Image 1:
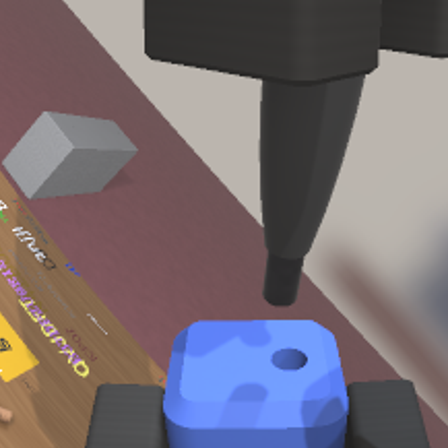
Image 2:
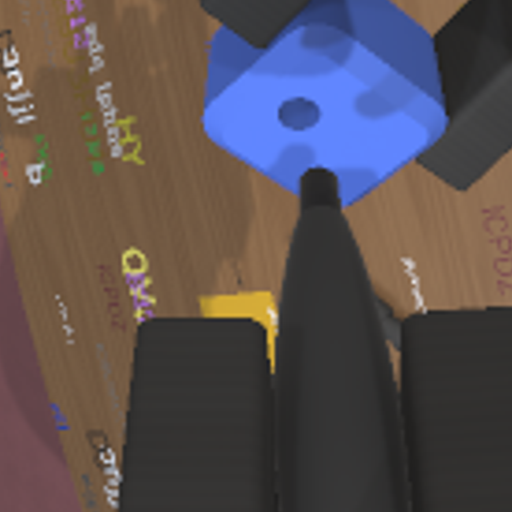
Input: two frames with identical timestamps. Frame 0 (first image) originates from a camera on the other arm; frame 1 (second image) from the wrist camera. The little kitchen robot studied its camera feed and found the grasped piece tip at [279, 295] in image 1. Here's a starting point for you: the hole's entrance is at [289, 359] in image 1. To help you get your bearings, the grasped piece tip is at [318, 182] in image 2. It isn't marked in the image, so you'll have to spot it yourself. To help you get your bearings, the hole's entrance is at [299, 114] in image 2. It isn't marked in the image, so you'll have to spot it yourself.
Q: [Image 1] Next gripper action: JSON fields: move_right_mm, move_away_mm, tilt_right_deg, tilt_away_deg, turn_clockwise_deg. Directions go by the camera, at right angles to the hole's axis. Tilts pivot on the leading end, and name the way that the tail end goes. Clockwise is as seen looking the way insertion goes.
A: {"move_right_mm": 1.3, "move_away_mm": 1.4, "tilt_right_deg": -6, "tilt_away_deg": 8, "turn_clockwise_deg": 0}
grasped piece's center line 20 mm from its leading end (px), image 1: [303, 138]
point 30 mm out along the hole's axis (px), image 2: [301, 340]
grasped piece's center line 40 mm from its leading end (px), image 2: [344, 504]
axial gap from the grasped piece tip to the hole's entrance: 10.5 mm
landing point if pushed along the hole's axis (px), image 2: [316, 113]
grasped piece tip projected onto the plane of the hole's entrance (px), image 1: [278, 366]
